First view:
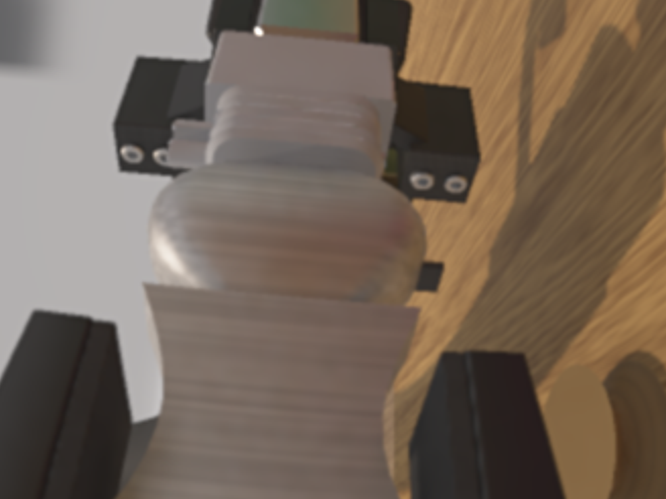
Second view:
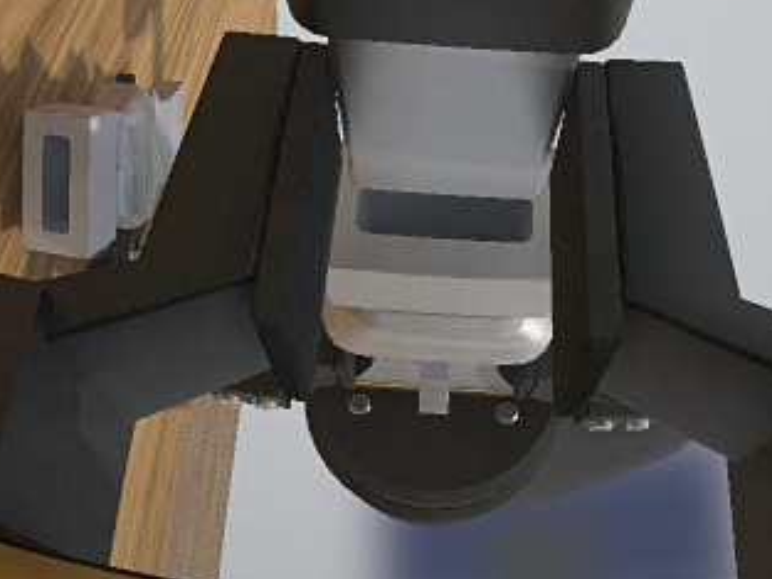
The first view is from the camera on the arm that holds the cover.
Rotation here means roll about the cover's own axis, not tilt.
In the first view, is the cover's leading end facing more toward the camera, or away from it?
away
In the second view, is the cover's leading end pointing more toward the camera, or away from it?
toward
